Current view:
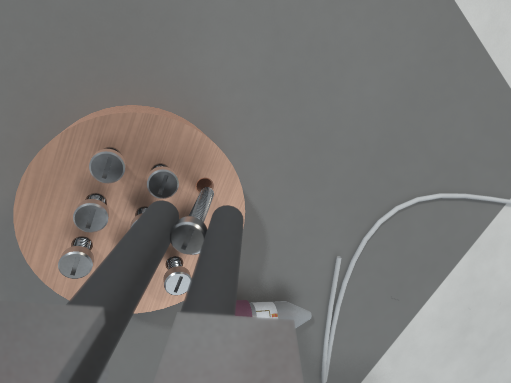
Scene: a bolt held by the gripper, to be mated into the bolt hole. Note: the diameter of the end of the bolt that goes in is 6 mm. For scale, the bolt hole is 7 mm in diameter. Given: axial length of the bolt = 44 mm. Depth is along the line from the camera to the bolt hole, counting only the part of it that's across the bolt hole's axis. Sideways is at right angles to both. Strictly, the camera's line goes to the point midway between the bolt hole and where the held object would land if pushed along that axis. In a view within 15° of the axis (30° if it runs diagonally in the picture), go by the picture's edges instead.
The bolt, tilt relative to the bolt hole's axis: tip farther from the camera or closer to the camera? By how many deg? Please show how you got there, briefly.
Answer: Tip at [207, 193]
30 mm back along its center line: [195, 220]
If it were straight, that would be at [222, 220]
The difference has a component of 11.2 px closer to the camera
At about 2.54 px/mm, that's 11.2 / 2.54 = 4.4 mm
Its rear end leans asin(4.4 / 30) = 8° that way, so its tip points farther from the camera
Answer: Farther, 8°

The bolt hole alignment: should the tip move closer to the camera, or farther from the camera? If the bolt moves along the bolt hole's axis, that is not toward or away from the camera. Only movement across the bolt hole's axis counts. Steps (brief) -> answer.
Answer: Tip at [207, 193], bolt hole at [204, 186]
Gap along the axis ≈ 1.0 mm
Pushed straight in, it lands at [207, 192]
Its miss has a component of 6.3 px farther from the camera
Scale that way ≈ 2.14 px/mm
Offset = 6.3 / 2.14 = 2.9 mm
Answer: Closer

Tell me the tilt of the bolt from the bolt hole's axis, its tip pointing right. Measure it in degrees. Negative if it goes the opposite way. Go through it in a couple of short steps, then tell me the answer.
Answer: Tip at [207, 193]
30 mm back along its center line: [195, 220]
If it were straight, that would be at [222, 220]
The difference has a component of 24.0 px left
At about 2.85 px/mm, that's 24.0 / 2.85 = 8.4 mm
Its rear end leans asin(8.4 / 30) = 16° that way, so its tip points right
Answer: 16
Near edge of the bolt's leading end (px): [204, 187]
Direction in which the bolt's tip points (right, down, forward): [0.00, -0.33, 0.94]
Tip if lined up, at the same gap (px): [205, 187]
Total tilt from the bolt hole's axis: 18°
